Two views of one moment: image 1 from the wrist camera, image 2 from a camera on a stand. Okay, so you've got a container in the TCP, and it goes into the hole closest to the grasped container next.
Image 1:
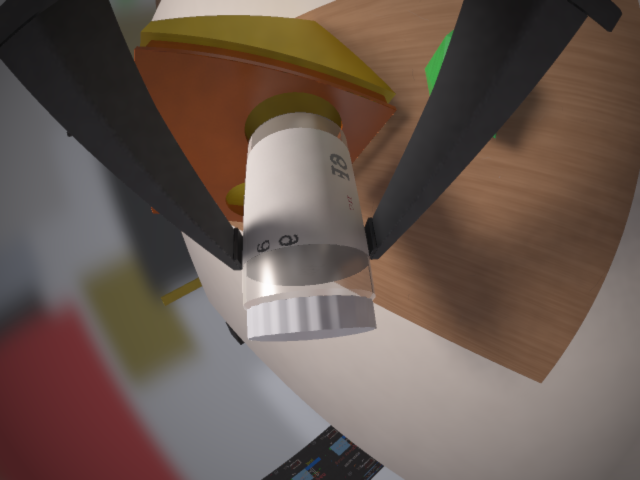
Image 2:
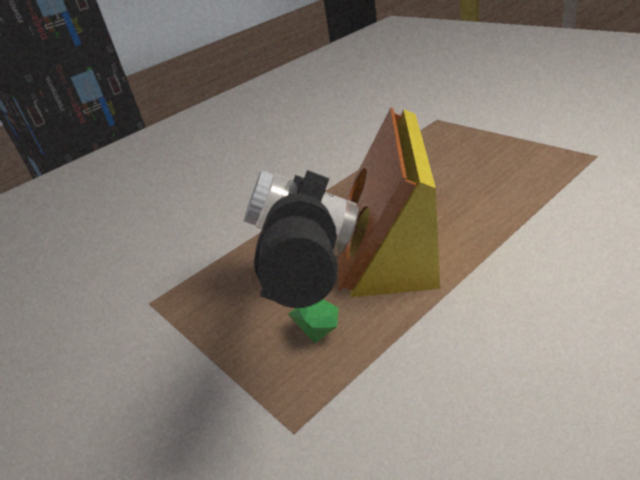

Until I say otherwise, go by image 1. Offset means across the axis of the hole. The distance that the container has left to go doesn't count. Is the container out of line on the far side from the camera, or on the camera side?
On the far side from the camera, 4.4 mm.

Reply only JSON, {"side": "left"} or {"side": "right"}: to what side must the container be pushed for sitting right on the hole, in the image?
{"side": "left"}

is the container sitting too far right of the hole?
yes
